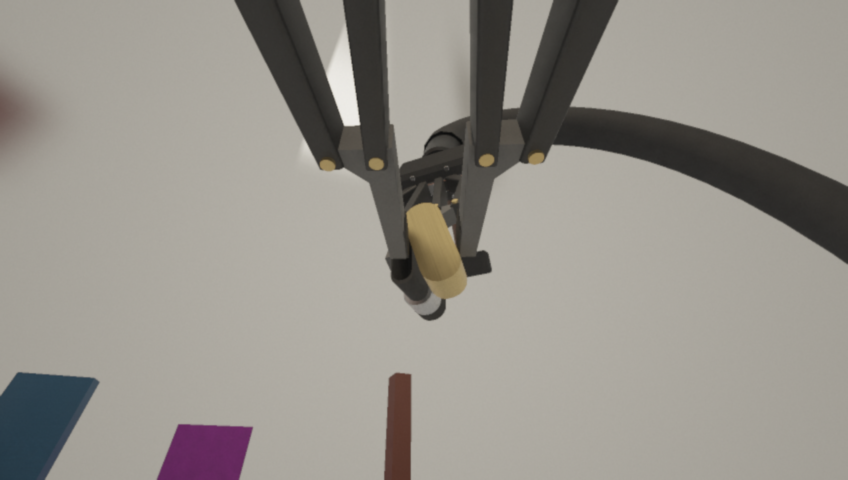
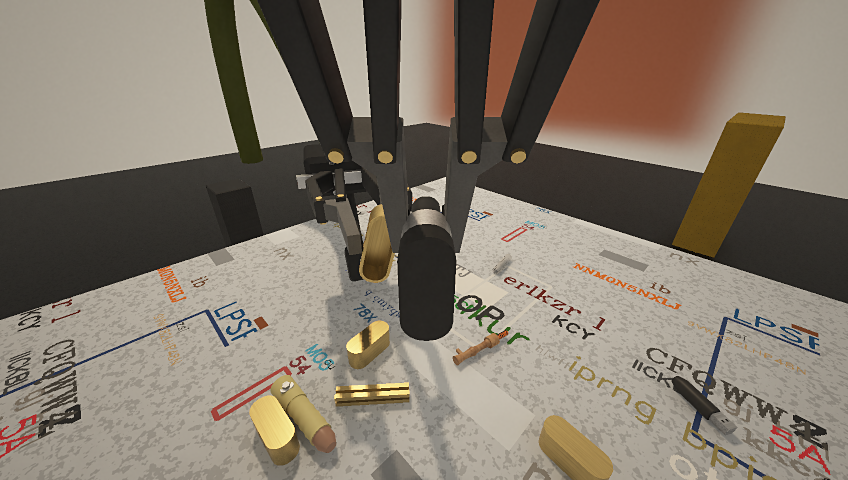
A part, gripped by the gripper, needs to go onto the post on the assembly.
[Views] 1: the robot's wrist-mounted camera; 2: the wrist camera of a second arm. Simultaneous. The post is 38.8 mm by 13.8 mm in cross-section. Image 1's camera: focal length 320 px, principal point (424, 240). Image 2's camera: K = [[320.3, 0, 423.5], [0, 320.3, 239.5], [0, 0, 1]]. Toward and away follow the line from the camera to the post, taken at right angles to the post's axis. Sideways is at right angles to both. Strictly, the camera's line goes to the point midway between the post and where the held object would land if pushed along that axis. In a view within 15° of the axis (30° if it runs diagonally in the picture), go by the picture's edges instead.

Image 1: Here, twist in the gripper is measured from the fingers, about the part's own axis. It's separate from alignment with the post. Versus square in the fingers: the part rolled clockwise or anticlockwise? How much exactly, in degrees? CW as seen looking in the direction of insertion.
16° anticlockwise

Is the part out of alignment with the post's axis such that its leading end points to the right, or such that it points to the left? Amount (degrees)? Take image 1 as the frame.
4° left

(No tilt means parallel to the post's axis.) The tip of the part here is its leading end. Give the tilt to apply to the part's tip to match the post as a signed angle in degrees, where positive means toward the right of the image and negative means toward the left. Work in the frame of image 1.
+4°

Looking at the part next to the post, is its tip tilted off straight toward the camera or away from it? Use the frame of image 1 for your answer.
Its tip is tilted off away from the camera.

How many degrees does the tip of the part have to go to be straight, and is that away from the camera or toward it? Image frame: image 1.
4°, toward the camera

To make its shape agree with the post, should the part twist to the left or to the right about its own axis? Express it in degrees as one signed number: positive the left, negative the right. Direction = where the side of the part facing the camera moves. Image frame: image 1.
15

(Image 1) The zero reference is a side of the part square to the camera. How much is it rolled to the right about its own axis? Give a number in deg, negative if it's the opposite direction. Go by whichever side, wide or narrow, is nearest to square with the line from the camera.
-2

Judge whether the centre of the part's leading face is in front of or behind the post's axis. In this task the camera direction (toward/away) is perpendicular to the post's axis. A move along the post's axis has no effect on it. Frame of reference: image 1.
in front

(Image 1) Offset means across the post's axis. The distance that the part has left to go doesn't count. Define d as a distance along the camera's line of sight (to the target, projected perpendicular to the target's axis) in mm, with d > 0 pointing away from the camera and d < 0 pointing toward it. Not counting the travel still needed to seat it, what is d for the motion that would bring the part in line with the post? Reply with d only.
28.1
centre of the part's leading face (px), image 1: (439, 259)
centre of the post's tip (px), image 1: (402, 253)
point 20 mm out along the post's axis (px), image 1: (387, 235)
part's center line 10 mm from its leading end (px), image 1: (435, 249)
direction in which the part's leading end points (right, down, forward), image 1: [0.25, 0.52, 0.82]
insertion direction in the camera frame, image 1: [0.35, 0.53, 0.78]
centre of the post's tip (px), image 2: (425, 233)
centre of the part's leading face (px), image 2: (379, 251)
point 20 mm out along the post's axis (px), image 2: (425, 217)
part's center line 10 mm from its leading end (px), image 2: (379, 243)
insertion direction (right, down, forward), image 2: [0.00, 0.44, -0.90]
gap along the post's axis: 13.2 mm
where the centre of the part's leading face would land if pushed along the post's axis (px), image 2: (376, 262)
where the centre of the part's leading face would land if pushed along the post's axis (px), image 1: (447, 271)
